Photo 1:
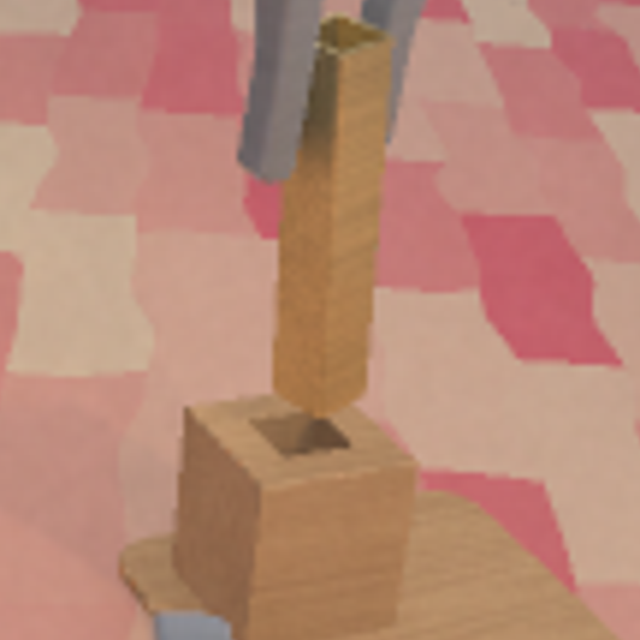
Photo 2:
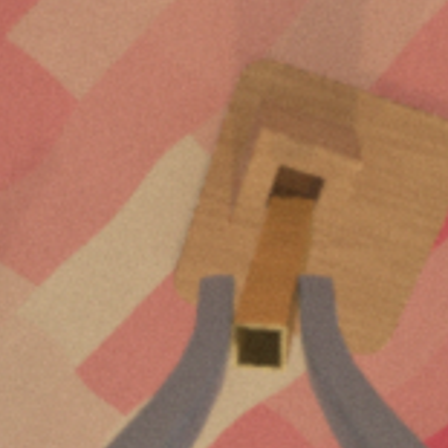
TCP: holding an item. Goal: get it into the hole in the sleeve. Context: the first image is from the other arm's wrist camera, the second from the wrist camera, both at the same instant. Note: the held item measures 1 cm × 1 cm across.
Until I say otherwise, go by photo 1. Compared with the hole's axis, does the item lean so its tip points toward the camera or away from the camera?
away
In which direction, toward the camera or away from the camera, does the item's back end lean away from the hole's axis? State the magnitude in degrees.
8° toward
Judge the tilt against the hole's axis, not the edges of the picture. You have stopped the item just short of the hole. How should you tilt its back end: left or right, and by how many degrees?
Right, 2°
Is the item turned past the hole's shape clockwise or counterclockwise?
counterclockwise
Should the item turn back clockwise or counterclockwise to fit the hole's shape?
clockwise
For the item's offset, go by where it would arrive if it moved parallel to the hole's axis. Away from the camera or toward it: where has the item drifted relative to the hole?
Toward it
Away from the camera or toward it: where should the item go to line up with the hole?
Away from it
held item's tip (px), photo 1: (318, 392)
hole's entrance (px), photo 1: (300, 433)
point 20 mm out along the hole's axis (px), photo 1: (314, 306)
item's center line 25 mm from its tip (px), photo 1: (328, 238)
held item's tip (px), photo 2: (292, 217)
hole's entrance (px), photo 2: (294, 193)
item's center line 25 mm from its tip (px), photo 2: (279, 268)
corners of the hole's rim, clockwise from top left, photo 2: (279, 163), (326, 178), (309, 222), (263, 207)
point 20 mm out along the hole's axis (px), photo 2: (296, 225)
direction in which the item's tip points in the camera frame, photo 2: [0.13, -0.48, 0.87]
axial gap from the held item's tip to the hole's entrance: 8.0 mm
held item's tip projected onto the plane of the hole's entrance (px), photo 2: (291, 205)
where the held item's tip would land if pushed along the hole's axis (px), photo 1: (312, 442)
